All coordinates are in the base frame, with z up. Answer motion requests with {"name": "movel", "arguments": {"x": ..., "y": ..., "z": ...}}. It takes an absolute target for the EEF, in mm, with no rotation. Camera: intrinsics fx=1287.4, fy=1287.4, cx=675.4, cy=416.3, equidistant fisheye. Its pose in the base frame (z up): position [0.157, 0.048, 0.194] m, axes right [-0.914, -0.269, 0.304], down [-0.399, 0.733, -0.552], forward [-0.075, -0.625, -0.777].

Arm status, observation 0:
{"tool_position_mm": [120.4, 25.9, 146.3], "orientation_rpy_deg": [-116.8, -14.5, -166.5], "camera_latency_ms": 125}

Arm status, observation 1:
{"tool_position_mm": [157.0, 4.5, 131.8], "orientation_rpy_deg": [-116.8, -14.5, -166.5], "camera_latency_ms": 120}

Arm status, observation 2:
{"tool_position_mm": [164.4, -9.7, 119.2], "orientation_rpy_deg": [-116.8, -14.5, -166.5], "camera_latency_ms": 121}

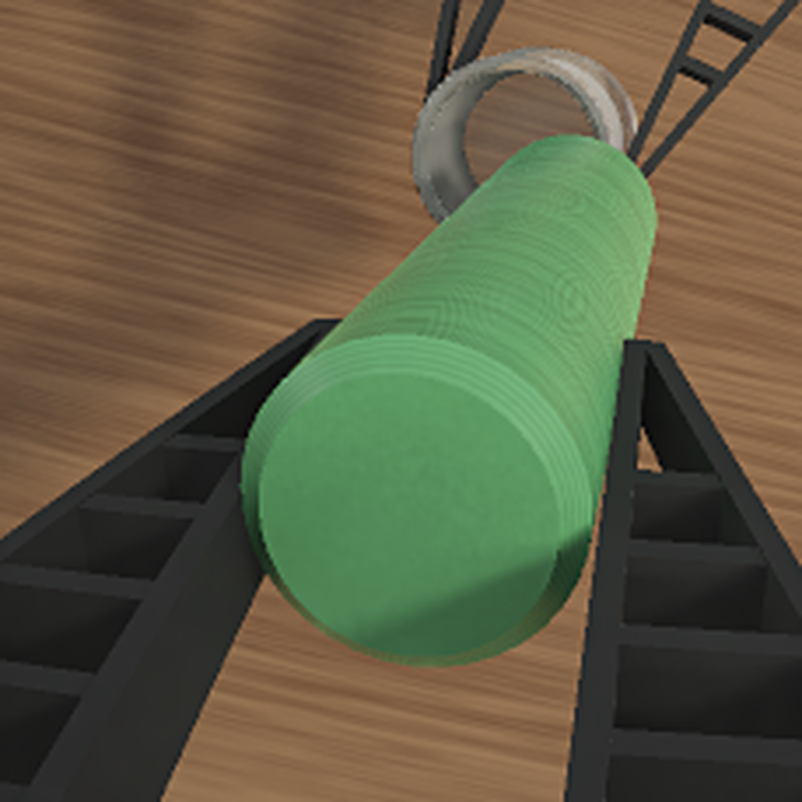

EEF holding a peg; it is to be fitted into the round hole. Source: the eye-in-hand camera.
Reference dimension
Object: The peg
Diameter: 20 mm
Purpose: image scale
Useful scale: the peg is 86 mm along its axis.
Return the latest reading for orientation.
[-116.8, -14.5, -166.5]
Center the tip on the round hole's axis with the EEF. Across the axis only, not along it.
{"name": "movel", "arguments": {"x": 174.0, "y": -11.6, "z": 122.2}}
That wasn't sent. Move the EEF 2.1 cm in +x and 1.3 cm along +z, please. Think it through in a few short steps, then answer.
Now at [164.4, -9.7, 119.2]
Move by [21.0, 0.0, 13.0]
x: 164.4 + 21.0 = 185.4
y: -9.7 + 0.0 = -9.7
z: 119.2 + 13.0 = 132.2
Answer: {"name": "movel", "arguments": {"x": 185.4, "y": -9.7, "z": 132.2}}
